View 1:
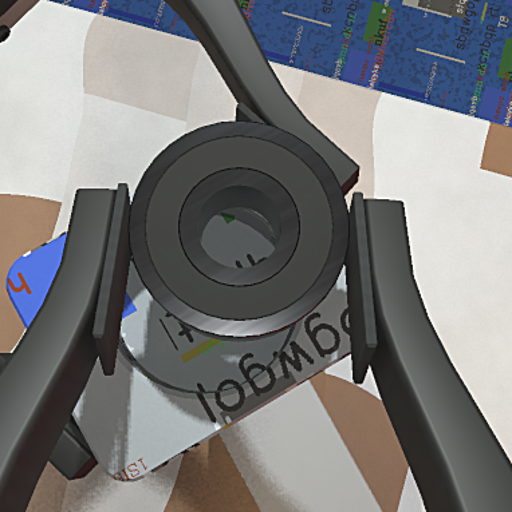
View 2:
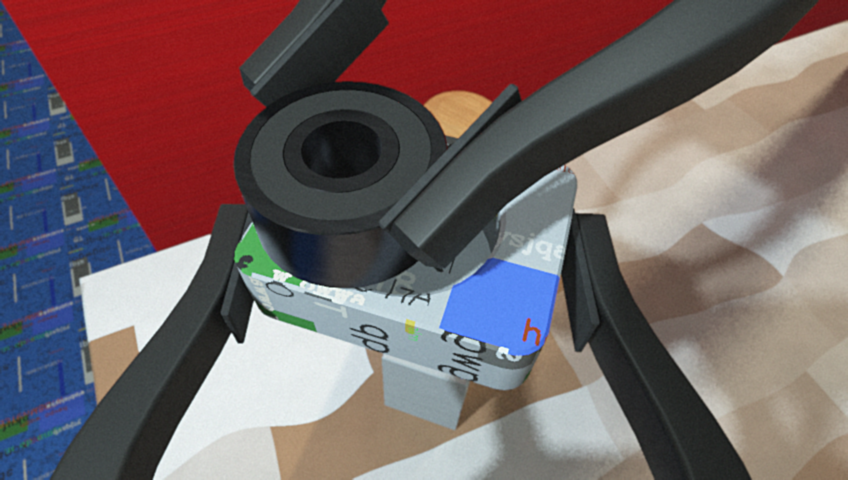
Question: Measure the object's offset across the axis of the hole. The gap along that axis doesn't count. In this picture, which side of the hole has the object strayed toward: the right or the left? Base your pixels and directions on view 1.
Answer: It has strayed toward the right.
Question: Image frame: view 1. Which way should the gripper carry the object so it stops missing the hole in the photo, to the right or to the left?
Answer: It should carry it to the left.
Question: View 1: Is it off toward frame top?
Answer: Yes
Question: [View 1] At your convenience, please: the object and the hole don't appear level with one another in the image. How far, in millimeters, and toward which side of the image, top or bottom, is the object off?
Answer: Toward the top, 10.1 mm
